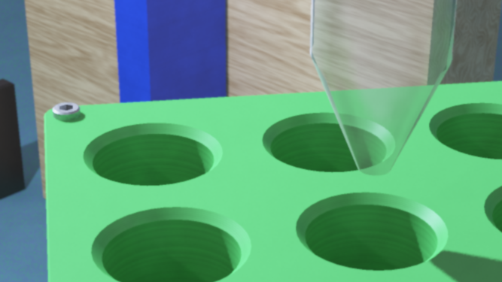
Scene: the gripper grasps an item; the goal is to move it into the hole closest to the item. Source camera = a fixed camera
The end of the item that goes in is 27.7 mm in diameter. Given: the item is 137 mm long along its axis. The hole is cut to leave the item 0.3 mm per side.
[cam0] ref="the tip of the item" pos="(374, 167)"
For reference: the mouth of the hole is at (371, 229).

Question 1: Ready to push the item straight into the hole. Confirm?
Yes. It's lined up and straight, so push it straight in.
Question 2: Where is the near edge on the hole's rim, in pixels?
(369, 265)
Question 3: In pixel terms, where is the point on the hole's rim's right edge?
(438, 233)
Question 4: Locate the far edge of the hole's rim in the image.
(373, 196)
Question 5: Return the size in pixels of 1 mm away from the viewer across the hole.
2.4
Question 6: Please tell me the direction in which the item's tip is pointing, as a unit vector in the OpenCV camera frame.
[-0.04, 0.88, 0.48]
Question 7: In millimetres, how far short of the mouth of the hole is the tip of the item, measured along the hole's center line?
15 mm
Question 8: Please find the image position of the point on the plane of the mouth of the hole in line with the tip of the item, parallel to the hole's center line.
(370, 229)
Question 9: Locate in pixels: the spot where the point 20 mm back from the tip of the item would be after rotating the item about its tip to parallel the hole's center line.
(379, 78)
